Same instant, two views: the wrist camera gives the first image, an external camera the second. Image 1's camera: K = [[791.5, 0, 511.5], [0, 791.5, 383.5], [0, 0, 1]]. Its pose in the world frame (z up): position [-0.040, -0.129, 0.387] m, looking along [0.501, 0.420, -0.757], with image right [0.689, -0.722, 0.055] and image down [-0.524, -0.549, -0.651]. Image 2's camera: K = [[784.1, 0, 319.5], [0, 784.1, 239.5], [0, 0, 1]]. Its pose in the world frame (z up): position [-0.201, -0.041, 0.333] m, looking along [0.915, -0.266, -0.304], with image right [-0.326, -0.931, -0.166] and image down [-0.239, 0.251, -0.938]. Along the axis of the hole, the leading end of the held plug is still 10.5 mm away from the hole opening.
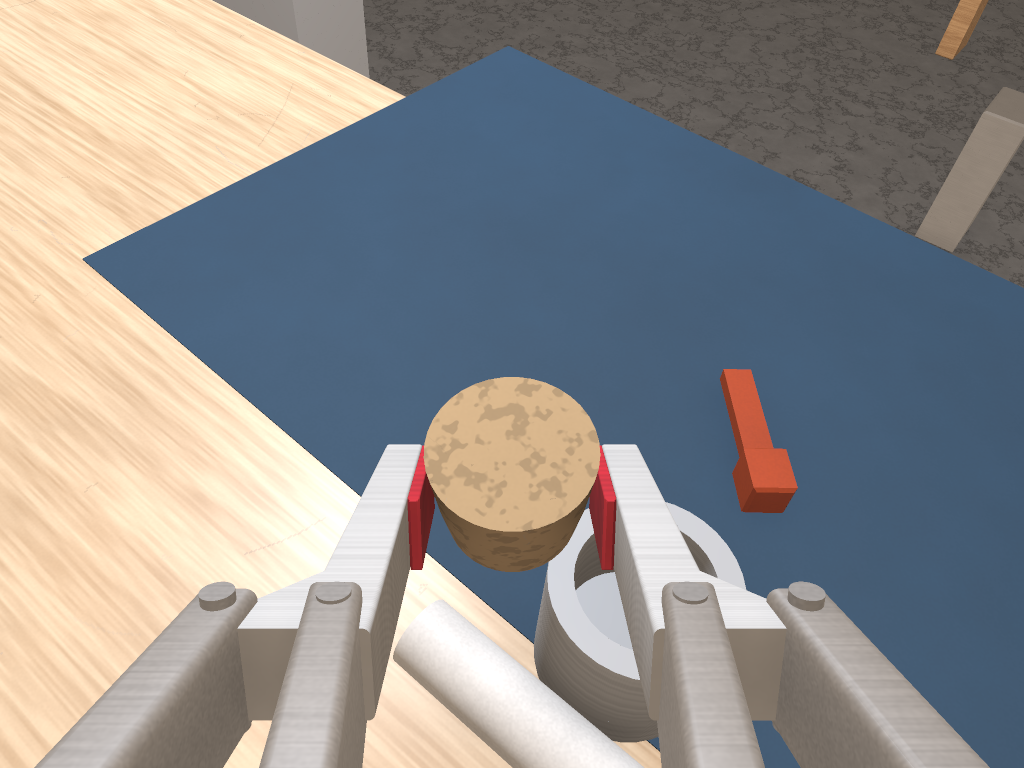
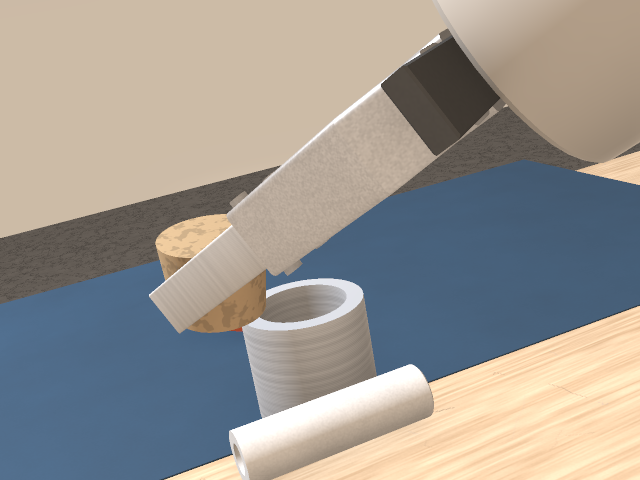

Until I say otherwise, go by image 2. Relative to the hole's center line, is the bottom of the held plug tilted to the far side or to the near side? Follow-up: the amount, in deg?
far side, 6.4 degrees

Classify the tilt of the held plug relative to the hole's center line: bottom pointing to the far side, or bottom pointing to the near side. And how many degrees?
far side, 6.4 degrees

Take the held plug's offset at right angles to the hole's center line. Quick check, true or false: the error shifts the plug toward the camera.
True

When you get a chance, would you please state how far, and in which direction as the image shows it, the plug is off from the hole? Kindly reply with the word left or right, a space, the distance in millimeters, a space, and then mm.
left 26.1 mm

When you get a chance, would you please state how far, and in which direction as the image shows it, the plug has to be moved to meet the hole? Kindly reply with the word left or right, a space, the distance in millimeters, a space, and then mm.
right 26.1 mm

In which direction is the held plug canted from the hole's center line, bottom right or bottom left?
left

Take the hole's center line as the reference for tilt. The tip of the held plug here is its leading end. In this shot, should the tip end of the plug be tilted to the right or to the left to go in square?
It should be tilted to the right.

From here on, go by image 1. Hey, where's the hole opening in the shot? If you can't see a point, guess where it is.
x=646, y=582

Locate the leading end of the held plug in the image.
x=511, y=509

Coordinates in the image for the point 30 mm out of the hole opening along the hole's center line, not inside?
x=676, y=508

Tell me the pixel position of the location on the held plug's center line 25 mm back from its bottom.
x=511, y=452

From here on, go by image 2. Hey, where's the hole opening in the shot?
x=301, y=302

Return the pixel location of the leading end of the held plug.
x=221, y=309

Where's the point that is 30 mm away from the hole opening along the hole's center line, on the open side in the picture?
x=285, y=220

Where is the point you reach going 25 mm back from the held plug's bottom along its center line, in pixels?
x=210, y=237

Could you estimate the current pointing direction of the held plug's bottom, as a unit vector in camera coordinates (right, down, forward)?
[0.09, 0.91, 0.40]

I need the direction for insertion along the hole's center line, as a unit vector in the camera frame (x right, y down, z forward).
[0.17, 0.94, 0.30]

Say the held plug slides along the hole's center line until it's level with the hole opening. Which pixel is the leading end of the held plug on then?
x=228, y=339

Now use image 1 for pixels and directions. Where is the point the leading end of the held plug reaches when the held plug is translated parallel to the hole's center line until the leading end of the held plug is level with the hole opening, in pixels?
x=509, y=534
